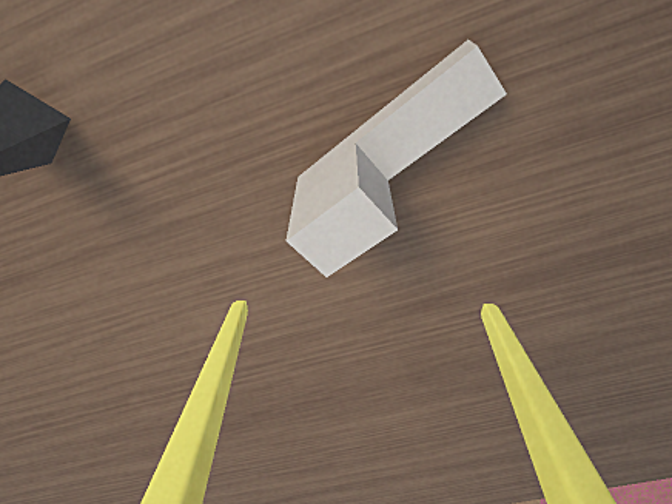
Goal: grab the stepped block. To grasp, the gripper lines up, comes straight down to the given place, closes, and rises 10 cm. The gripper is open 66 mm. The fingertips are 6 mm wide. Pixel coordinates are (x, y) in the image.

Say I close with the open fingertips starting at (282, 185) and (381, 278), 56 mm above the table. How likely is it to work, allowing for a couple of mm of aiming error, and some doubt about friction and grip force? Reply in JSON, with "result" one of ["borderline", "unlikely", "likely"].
{"result": "likely"}
